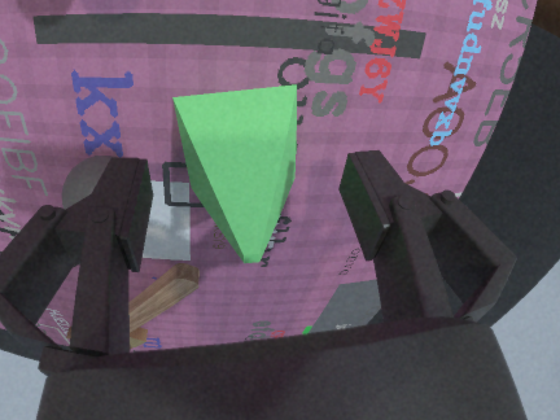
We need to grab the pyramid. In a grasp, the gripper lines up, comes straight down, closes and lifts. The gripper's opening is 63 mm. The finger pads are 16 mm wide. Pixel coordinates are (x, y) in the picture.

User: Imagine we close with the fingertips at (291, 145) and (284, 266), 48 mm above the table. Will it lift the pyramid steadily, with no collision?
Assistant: Yes.
